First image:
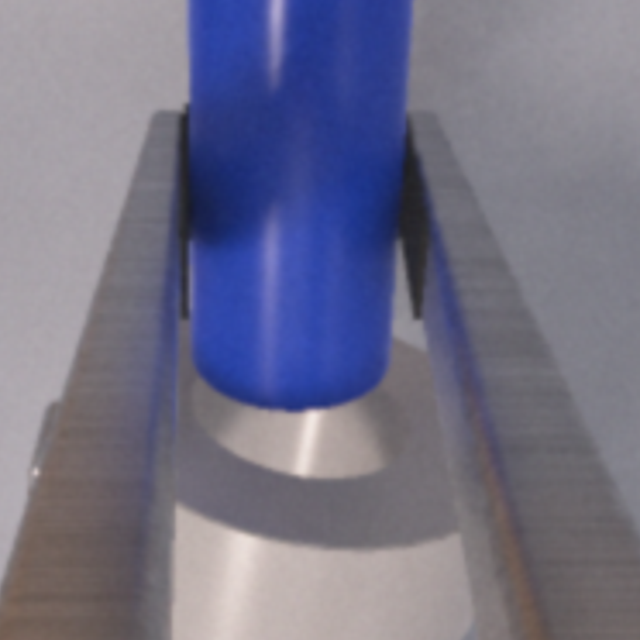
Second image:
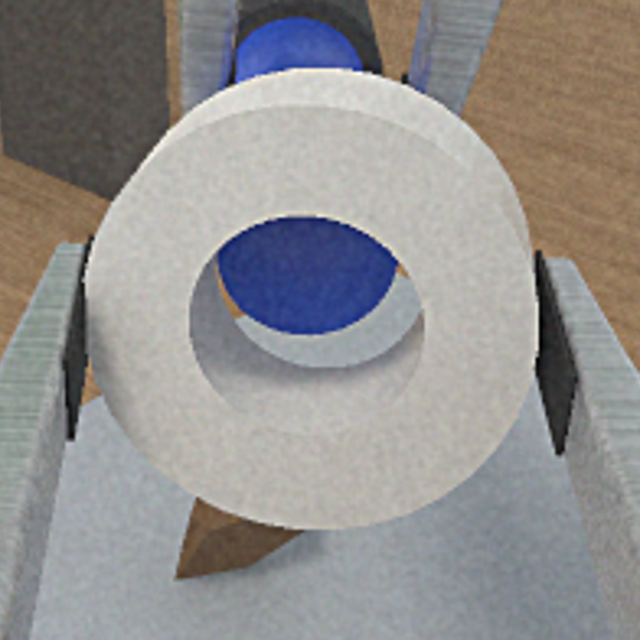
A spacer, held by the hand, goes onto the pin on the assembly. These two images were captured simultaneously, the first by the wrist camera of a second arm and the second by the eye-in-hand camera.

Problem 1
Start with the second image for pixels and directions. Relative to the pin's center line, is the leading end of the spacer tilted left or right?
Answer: right
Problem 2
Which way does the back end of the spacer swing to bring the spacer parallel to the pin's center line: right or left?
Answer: right
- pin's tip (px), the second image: (307, 255)
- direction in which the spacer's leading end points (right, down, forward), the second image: [0.15, -0.33, 0.93]
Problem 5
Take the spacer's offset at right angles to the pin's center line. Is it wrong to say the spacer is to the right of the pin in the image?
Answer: No
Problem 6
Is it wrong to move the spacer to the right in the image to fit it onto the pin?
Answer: Yes
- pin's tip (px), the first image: (290, 350)
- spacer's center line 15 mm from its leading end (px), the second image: (308, 316)
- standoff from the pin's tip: 7.2 mm
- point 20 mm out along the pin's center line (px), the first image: (286, 490)
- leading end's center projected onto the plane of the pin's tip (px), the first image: (302, 359)
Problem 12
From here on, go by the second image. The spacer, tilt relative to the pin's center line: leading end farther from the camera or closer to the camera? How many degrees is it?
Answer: farther, 7°
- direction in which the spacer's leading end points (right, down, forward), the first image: [0.15, -0.91, -0.38]
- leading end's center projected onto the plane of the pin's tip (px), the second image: (319, 244)
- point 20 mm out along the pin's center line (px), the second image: (313, 332)
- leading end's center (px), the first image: (300, 411)
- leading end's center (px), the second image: (321, 270)
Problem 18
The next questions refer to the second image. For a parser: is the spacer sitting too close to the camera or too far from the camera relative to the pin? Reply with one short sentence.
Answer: It is too close to the camera.
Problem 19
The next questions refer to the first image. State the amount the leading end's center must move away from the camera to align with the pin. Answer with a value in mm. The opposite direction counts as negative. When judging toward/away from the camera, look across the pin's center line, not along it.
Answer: 1.6
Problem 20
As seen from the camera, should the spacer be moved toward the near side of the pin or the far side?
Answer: far
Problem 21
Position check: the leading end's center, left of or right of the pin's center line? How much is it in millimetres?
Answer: right, 1.3 mm
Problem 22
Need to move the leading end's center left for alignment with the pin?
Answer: yes
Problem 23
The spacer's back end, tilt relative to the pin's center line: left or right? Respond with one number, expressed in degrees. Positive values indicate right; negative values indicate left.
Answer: -8
